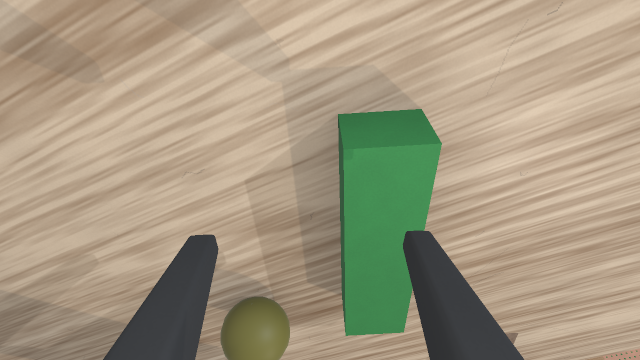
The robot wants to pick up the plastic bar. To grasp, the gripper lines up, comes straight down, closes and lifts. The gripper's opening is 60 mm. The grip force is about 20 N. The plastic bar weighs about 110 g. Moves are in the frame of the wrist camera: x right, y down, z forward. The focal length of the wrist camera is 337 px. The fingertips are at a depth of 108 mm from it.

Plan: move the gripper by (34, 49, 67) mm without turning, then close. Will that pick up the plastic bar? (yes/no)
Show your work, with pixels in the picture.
Open fingertips: (322, 313) and (437, 310)
Their height above the table: 31 mm
Way in: clear.
Between the pads: nothing. They close 5 mm short of it.
Answer: no
